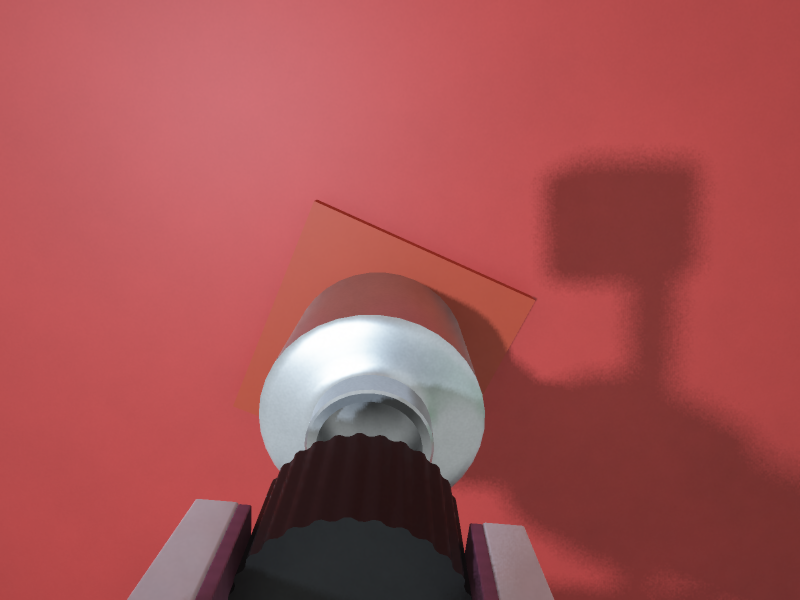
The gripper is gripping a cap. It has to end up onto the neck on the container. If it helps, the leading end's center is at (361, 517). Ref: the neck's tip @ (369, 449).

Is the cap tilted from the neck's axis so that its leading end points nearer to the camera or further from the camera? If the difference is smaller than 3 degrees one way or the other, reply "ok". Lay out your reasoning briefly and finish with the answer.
If it were straight, the cap would be seen about 41° from end-on
It's seen about 41° from end-on
Its back end leans 41 - 41 = 0°
Answer: ok
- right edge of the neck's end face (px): (430, 455)
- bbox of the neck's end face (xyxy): [306, 393, 431, 501]
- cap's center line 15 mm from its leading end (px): (355, 577)
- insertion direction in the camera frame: [0.00, -0.29, 0.96]
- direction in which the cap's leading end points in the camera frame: [0.00, -0.28, 0.96]
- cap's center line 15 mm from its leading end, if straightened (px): (355, 577)
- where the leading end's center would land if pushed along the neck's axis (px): (368, 449)
